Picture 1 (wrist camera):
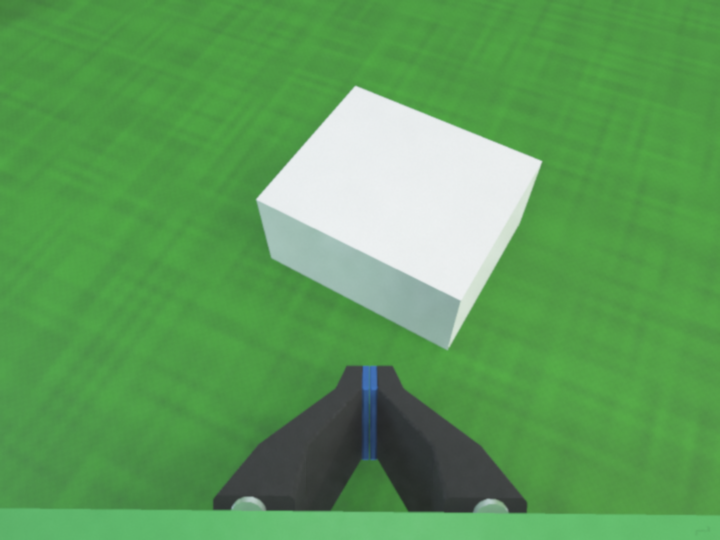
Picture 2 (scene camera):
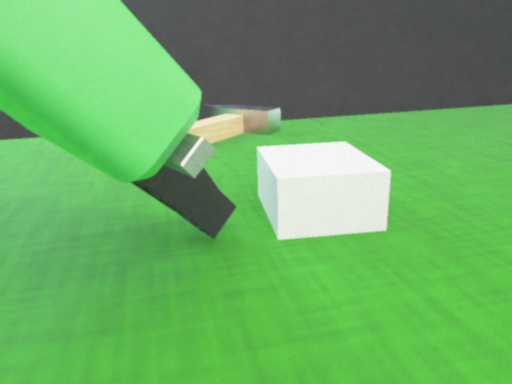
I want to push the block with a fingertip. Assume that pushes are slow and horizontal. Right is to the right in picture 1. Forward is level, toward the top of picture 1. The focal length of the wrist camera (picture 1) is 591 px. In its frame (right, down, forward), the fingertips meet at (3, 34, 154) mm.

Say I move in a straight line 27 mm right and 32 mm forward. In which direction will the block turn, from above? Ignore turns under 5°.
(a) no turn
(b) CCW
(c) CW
b

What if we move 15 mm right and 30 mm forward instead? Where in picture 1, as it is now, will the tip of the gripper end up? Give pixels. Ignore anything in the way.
(421, 297)
